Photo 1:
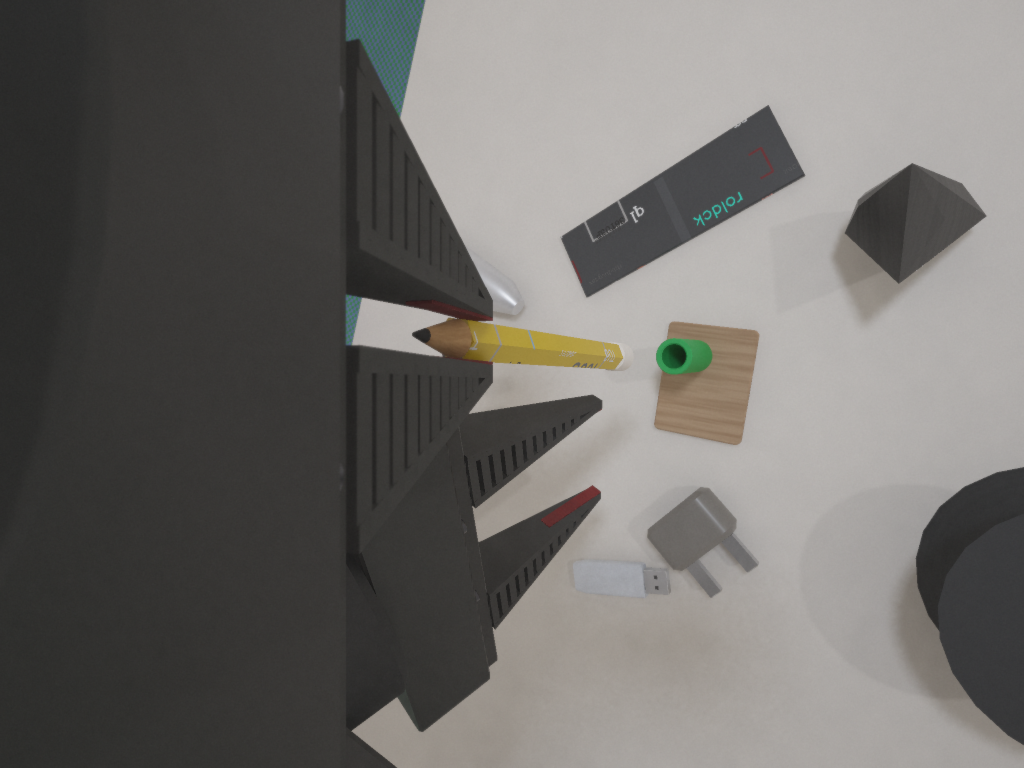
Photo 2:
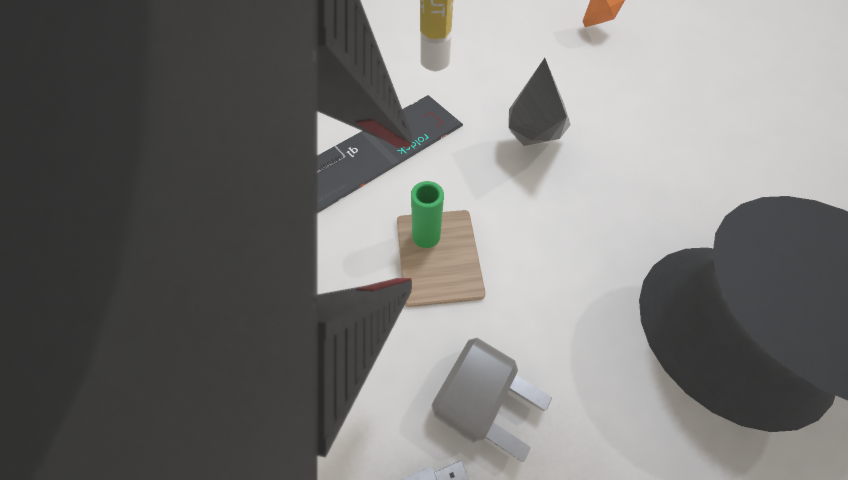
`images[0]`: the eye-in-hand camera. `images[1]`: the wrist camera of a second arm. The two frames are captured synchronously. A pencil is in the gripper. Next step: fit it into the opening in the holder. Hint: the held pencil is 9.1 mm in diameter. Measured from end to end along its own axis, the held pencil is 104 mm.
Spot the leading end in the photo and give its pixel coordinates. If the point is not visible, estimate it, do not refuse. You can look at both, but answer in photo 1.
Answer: x=621, y=357
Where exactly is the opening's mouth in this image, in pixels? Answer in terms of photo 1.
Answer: x=673, y=356
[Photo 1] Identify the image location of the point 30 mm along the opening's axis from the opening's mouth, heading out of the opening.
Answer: x=651, y=356
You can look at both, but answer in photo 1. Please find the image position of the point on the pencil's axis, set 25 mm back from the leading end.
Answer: x=591, y=354
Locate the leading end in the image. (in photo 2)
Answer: x=435, y=64
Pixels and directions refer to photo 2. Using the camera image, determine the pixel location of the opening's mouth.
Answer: x=427, y=193
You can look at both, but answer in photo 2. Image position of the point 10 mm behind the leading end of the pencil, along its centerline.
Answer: x=435, y=32
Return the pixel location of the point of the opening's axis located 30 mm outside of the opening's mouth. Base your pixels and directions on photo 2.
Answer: x=428, y=147
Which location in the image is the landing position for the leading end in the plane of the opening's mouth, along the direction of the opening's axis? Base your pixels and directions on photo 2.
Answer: x=430, y=193
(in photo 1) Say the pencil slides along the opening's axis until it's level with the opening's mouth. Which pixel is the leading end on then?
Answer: x=676, y=356
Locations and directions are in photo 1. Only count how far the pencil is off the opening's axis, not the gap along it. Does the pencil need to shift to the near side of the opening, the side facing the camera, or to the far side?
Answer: far
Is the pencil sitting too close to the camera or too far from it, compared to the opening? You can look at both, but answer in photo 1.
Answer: Too close
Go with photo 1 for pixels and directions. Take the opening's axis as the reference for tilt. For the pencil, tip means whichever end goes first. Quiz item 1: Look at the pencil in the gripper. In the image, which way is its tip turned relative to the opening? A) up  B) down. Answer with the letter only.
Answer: B
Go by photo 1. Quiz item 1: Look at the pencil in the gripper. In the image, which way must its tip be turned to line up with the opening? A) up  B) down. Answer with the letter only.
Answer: A
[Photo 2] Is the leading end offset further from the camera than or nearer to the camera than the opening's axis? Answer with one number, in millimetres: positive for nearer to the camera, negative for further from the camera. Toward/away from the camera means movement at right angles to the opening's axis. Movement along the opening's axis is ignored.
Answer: 0
